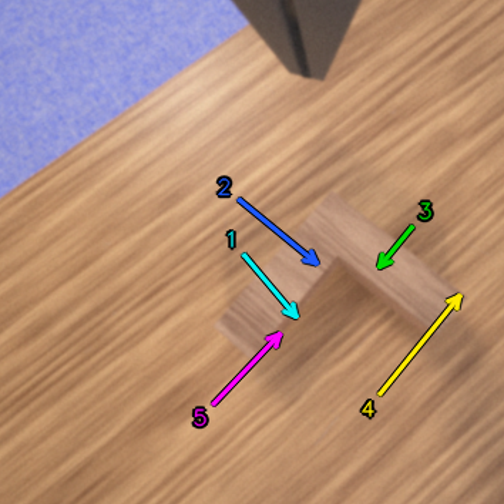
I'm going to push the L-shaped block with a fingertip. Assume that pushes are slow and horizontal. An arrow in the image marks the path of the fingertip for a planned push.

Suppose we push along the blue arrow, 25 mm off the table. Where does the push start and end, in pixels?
From (239, 199) to (316, 263)

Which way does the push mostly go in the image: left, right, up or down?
right

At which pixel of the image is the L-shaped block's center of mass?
(337, 277)

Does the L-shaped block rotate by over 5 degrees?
No.
